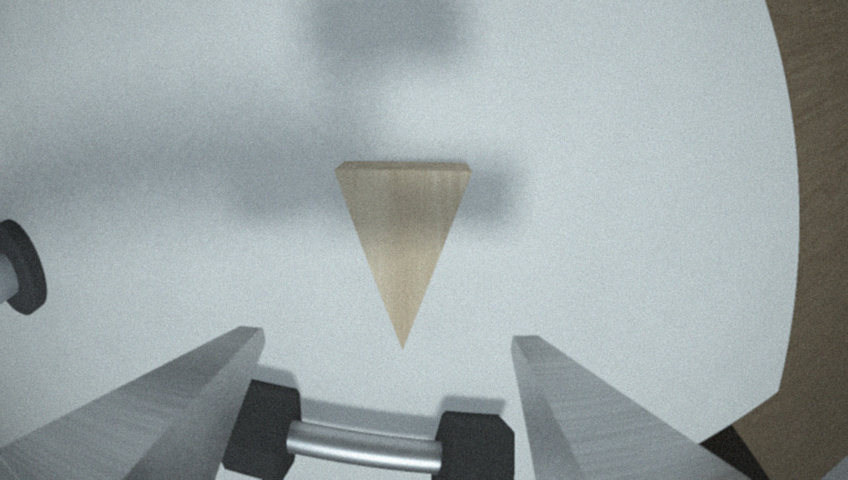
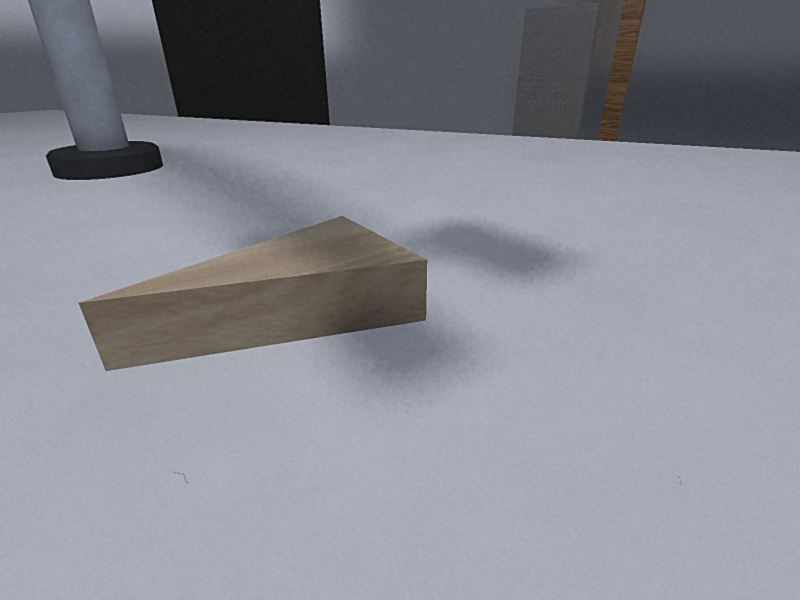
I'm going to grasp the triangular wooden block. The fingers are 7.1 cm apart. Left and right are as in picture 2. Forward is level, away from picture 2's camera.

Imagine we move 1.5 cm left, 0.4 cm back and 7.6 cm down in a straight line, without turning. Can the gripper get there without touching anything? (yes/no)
yes
